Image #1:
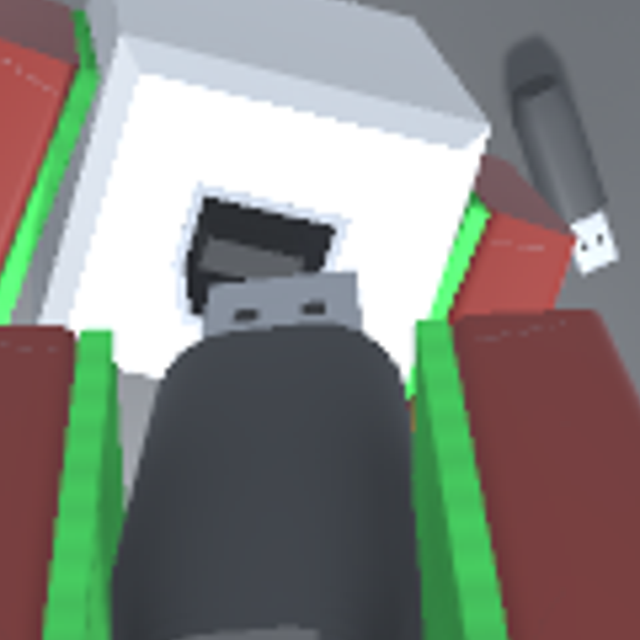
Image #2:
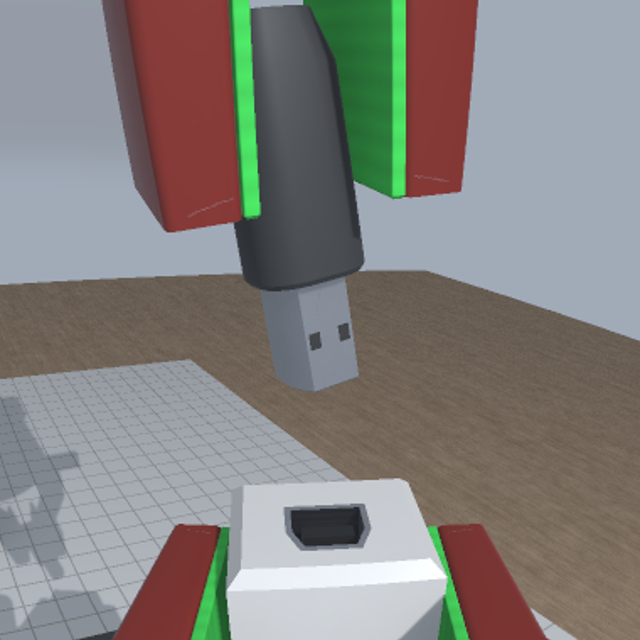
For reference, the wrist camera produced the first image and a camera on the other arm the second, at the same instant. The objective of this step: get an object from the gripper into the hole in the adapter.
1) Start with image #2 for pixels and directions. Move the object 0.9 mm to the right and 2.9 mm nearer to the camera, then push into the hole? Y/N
No. Tilt the object's back end 9° to the right, pivoting on its tip. Twist it 24° clockwise, as seen from its back end. Then make that move, and push it straight in.
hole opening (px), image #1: (253, 268)
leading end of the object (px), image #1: (292, 337)
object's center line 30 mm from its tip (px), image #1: (268, 596)
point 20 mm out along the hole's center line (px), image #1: (290, 398)
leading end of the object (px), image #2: (321, 376)
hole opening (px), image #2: (327, 526)
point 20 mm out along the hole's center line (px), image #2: (329, 371)
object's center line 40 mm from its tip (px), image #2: (263, 14)
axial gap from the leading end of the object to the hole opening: 18.3 mm
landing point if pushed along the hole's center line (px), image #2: (321, 513)
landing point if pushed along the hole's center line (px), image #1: (257, 224)
